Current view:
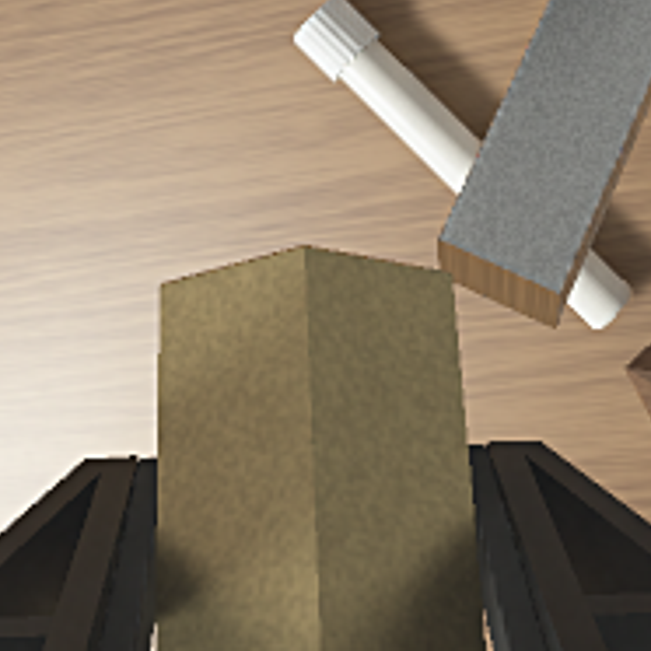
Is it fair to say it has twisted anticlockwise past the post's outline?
No

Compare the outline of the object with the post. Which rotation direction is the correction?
Counterclockwise

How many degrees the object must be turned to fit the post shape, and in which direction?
3.0° counterclockwise

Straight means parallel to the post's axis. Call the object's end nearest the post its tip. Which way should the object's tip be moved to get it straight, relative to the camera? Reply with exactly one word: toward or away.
toward

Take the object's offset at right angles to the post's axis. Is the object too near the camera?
Yes

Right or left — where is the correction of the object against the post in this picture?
Right

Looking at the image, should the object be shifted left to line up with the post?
No

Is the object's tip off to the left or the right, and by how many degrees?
The left, 27.9°
